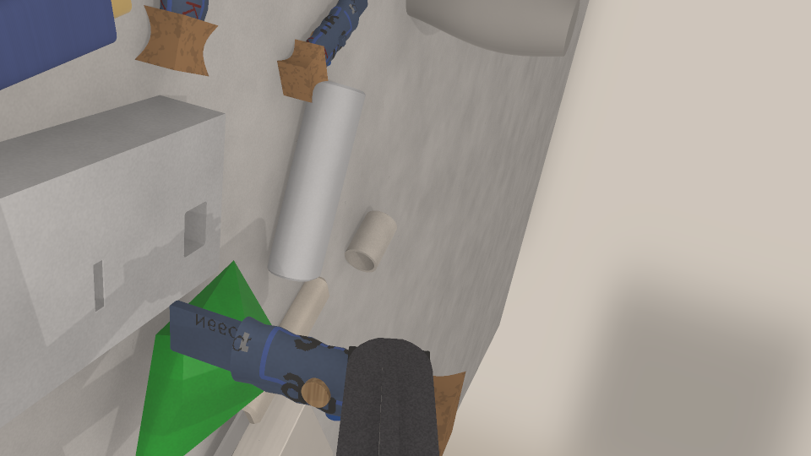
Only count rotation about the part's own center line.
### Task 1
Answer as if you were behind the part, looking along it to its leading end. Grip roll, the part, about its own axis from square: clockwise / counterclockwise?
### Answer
Clockwise
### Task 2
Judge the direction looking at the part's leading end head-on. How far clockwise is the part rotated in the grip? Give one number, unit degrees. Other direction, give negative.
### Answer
-10
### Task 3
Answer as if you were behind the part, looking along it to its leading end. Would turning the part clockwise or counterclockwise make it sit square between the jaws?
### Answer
Counterclockwise
